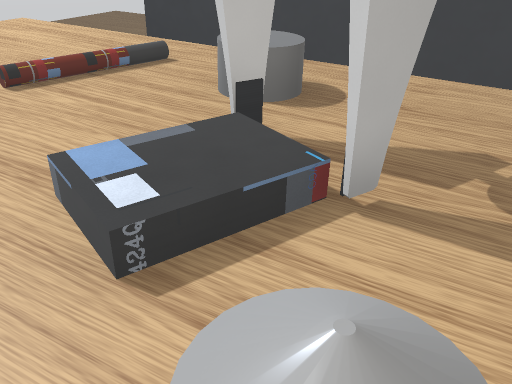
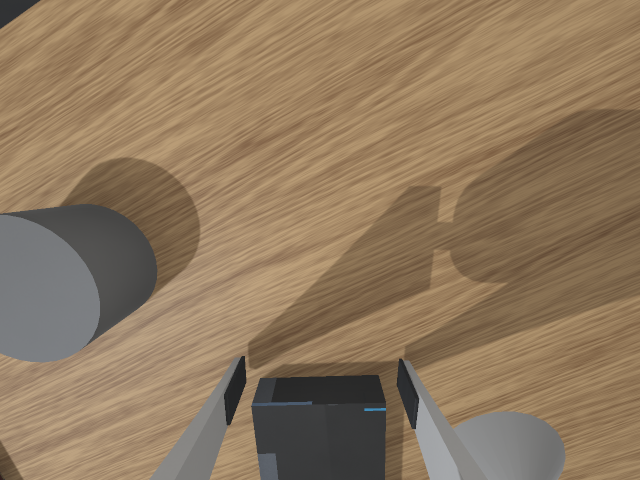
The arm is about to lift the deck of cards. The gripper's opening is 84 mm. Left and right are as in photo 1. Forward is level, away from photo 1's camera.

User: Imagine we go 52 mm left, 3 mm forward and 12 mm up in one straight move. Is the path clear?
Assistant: No
